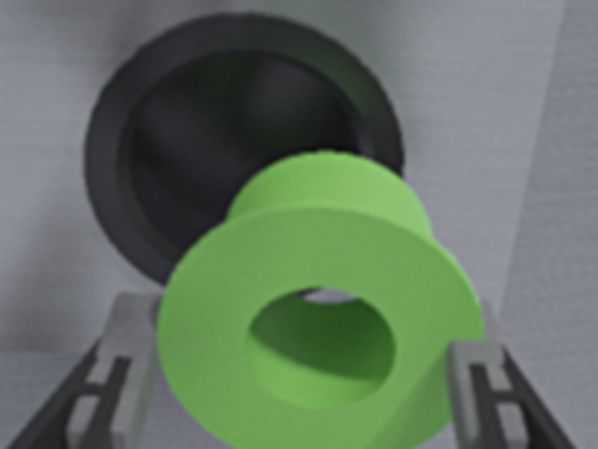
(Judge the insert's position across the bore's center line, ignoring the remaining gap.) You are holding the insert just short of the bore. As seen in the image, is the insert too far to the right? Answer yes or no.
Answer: Yes
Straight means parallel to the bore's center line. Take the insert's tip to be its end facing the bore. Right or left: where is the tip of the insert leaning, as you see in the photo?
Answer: right
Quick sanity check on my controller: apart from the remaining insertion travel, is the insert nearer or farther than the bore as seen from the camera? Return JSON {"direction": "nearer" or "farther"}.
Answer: {"direction": "farther"}
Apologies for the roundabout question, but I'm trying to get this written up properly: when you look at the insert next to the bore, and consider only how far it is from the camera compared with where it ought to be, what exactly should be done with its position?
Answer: Move it closer to the camera
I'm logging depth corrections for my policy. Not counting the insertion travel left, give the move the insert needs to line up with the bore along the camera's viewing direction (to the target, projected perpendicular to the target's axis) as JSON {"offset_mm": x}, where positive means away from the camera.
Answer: {"offset_mm": -10}
